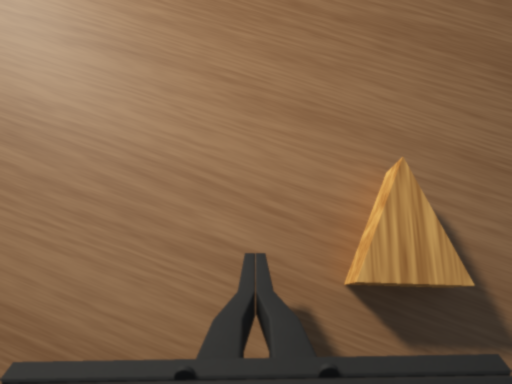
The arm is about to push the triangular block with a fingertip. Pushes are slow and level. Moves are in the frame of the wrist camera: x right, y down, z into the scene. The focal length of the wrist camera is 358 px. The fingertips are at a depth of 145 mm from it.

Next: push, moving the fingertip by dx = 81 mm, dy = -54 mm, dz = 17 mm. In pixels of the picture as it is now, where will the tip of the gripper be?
(434, 136)

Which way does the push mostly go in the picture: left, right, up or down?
right

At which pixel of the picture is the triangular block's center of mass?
(401, 242)

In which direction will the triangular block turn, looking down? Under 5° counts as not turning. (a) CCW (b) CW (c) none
b
